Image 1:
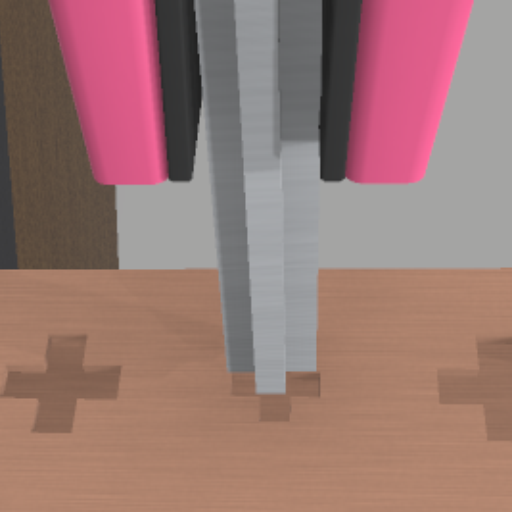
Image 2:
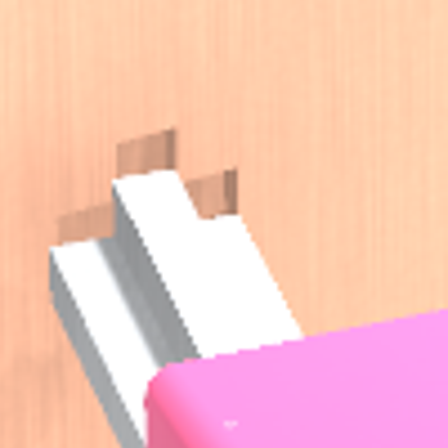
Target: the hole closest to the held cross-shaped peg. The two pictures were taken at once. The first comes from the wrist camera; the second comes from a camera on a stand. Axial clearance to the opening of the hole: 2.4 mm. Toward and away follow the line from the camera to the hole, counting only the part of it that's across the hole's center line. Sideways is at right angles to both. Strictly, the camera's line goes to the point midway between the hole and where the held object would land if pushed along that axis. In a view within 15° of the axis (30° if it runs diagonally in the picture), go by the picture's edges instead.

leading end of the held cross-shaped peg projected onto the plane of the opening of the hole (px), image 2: (126, 234)
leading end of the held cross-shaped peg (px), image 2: (141, 251)
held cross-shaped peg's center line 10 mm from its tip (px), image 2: (183, 335)

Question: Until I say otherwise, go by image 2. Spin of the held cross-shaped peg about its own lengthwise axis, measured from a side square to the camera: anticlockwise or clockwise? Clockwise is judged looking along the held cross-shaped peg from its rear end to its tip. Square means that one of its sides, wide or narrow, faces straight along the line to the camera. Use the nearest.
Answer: clockwise
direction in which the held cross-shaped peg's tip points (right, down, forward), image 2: [-0.35, -0.39, 0.85]

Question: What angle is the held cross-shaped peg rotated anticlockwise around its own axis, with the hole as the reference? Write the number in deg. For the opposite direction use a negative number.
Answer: 0
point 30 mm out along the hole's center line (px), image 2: (355, 445)
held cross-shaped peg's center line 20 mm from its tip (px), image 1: (267, 249)
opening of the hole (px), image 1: (275, 384)
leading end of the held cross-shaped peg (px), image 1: (271, 365)
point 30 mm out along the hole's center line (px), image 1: (276, 232)
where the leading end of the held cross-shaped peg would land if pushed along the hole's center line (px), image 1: (271, 375)

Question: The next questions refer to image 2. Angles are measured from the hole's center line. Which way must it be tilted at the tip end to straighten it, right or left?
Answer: left

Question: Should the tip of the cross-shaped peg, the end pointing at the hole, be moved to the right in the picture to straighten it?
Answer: No
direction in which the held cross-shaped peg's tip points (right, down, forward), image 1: [0.10, 0.64, 0.76]
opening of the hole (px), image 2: (147, 221)
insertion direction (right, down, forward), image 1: [0.09, 0.50, 0.86]

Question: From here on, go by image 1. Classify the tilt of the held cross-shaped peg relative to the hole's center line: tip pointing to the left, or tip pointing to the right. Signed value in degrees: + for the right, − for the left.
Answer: 2

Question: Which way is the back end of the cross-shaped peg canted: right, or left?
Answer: It's canted left.
